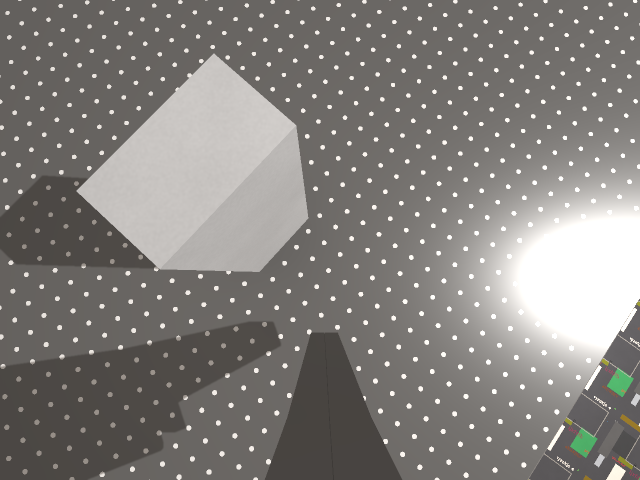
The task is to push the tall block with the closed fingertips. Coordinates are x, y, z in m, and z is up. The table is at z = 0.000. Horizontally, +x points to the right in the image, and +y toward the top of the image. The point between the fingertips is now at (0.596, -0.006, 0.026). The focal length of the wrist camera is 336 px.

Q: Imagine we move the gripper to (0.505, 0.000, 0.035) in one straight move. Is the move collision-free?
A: Yes

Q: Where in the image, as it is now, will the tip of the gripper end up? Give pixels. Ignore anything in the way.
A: (86, 333)

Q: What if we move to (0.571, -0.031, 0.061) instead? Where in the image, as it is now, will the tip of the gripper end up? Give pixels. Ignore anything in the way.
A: (243, 454)
